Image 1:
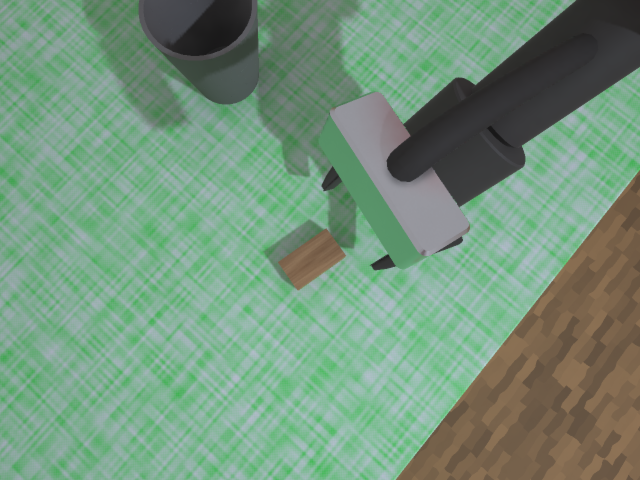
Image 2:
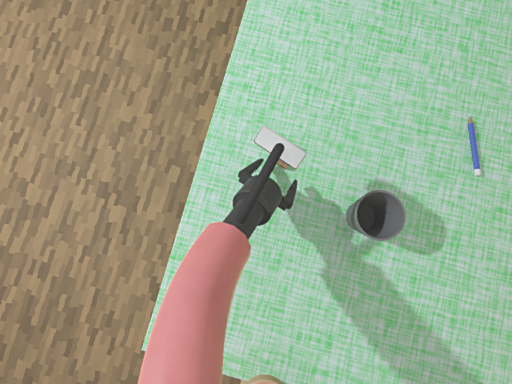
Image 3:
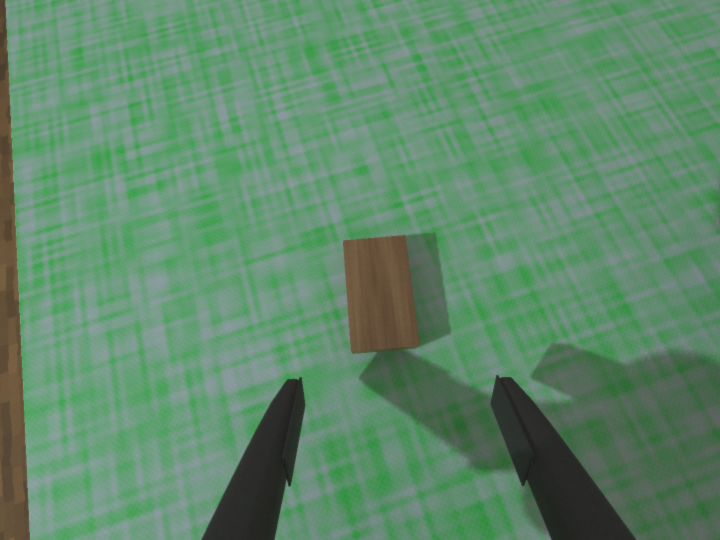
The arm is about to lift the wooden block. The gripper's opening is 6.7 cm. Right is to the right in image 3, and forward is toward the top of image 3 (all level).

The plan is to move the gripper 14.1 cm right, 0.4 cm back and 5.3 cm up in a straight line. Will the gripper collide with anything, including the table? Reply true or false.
true
